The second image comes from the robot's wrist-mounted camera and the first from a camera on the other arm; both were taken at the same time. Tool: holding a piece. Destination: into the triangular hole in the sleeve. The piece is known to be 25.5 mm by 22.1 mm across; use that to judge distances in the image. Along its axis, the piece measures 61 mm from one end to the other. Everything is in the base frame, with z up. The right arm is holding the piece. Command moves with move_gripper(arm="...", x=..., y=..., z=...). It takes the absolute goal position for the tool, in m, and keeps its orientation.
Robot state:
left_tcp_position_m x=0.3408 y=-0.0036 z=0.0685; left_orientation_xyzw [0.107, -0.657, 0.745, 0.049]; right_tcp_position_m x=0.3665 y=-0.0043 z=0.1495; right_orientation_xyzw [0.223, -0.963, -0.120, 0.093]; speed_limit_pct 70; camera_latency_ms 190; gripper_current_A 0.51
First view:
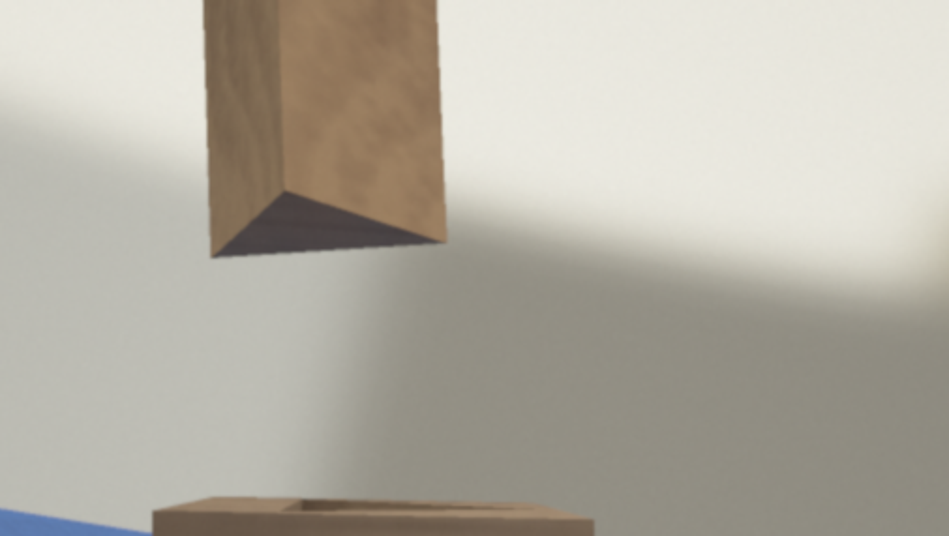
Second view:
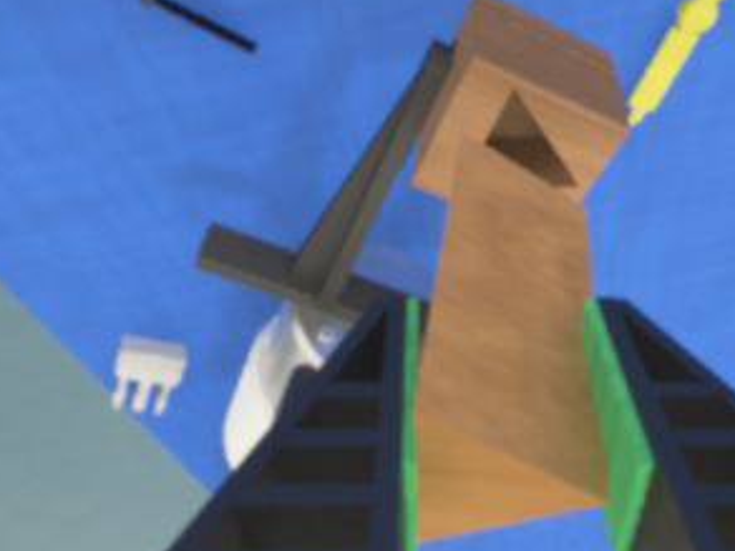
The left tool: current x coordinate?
0.3408
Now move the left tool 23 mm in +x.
move_gripper(arm="left", x=0.3638, y=-0.0036, z=0.0685)
